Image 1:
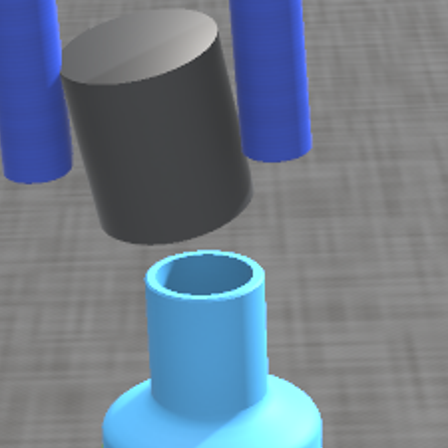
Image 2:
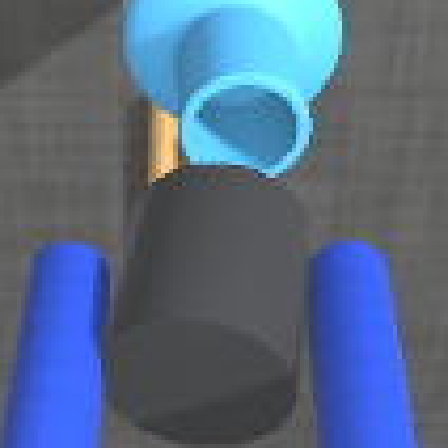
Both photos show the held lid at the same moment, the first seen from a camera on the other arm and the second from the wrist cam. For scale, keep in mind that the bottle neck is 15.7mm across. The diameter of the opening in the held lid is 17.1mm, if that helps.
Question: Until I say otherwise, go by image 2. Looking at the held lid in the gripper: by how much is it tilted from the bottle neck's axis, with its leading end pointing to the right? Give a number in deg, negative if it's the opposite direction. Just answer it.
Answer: 10
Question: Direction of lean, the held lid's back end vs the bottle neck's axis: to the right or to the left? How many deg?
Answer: 10° left
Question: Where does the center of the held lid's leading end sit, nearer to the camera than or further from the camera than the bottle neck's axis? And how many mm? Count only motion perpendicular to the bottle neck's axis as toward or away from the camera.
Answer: 4.5 mm further
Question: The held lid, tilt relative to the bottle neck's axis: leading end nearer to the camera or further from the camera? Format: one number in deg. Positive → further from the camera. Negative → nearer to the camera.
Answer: -5
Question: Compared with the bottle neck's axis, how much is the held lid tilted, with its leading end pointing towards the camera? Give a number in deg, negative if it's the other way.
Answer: 5
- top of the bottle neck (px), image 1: (204, 274)
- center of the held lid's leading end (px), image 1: (176, 204)
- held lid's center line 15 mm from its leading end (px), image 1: (150, 101)
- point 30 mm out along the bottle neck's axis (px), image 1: (194, 59)
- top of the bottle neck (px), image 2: (244, 131)
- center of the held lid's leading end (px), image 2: (223, 228)
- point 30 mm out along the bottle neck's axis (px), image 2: (265, 300)
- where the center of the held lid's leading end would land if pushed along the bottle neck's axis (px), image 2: (218, 165)
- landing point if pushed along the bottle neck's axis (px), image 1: (180, 291)
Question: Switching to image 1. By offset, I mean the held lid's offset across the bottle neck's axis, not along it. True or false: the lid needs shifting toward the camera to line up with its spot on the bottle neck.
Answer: False
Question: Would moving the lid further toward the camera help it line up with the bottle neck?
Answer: No
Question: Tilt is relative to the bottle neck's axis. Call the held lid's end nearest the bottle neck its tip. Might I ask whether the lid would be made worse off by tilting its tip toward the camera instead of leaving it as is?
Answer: No
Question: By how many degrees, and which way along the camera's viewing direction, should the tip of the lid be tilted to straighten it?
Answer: 6° toward the camera
